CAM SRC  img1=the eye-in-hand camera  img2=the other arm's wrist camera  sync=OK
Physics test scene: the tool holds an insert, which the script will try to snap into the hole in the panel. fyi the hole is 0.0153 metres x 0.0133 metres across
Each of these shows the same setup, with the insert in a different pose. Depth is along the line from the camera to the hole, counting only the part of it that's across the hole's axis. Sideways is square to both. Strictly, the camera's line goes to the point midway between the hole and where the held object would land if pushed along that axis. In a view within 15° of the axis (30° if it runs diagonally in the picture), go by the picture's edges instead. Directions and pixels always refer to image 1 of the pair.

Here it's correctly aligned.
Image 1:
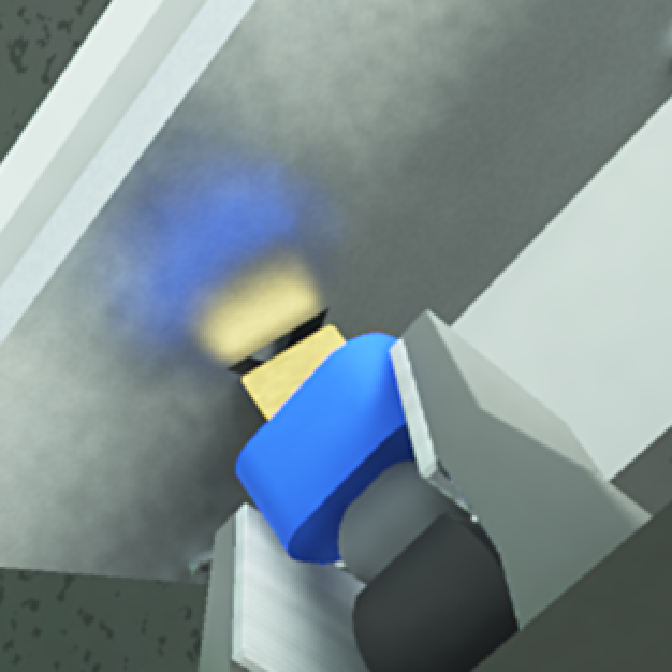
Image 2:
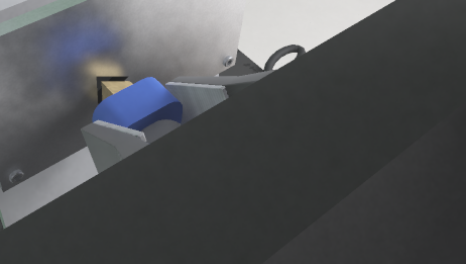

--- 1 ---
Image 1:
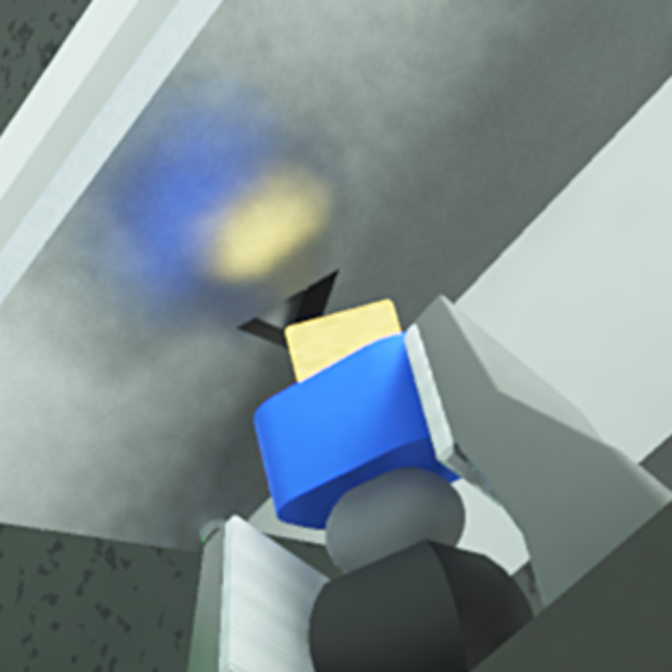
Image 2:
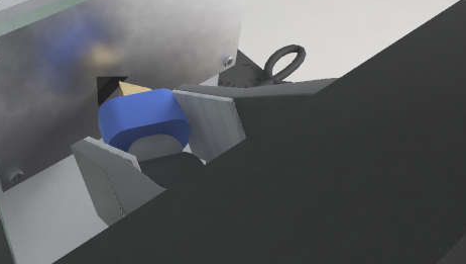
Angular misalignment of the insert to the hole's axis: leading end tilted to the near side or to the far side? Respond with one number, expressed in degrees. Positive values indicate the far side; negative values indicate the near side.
-6
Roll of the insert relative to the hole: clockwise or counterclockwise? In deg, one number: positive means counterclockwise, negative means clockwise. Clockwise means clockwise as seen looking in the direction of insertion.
-1
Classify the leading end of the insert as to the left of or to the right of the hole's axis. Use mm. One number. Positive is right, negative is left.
+4.0
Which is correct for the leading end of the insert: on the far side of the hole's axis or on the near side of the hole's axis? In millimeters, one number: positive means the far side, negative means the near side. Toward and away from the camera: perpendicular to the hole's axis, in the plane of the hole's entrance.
-1.6
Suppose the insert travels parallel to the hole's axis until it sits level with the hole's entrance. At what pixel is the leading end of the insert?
(315, 293)

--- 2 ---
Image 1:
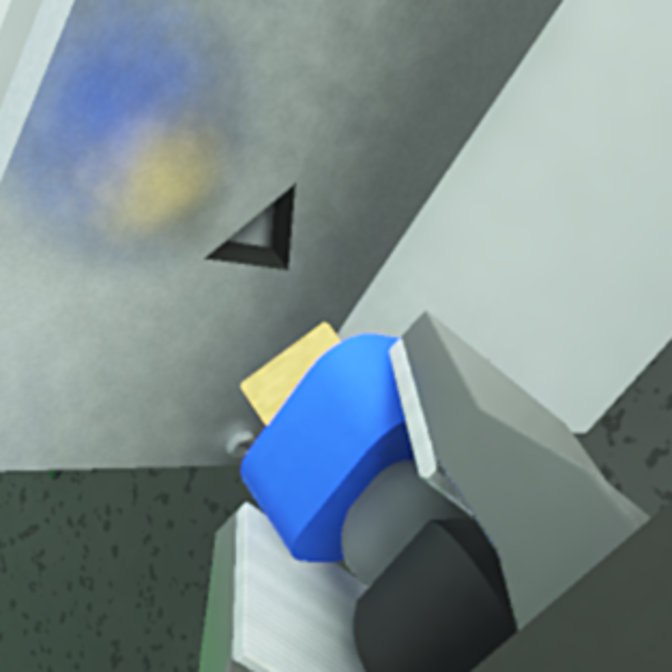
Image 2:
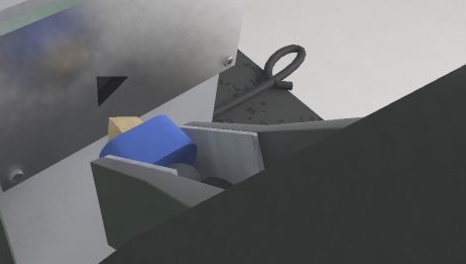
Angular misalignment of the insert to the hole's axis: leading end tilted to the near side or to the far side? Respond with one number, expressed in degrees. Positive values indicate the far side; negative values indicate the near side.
0
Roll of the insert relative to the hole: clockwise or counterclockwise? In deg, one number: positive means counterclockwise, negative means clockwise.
-4
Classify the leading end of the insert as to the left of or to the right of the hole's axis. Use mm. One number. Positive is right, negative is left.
-6.8
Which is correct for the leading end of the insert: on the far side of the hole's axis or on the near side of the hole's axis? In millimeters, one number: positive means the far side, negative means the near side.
+3.1
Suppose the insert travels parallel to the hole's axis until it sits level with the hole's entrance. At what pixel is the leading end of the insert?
(231, 281)

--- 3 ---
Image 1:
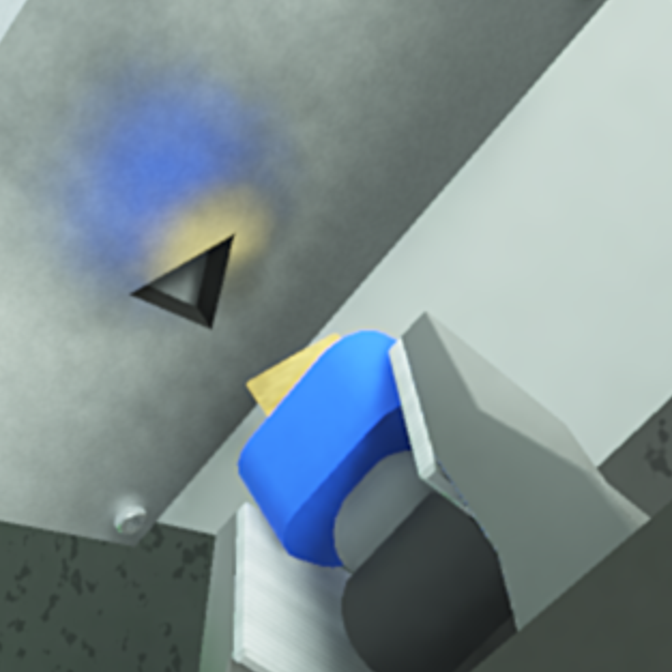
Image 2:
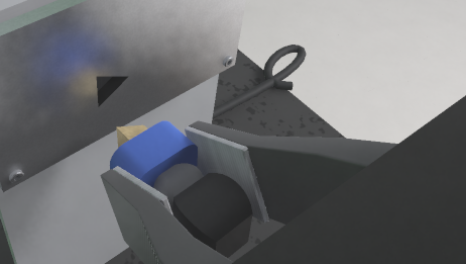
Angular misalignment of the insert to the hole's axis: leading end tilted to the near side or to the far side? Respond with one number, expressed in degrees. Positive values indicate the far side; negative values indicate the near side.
+4
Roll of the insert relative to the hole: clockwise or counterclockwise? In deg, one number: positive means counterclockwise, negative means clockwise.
0
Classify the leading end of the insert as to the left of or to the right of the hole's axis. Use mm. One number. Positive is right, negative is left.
+4.5
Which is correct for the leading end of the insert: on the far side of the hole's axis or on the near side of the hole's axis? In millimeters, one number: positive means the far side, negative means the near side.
+13.0
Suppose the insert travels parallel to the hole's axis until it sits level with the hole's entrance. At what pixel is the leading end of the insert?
(258, 322)
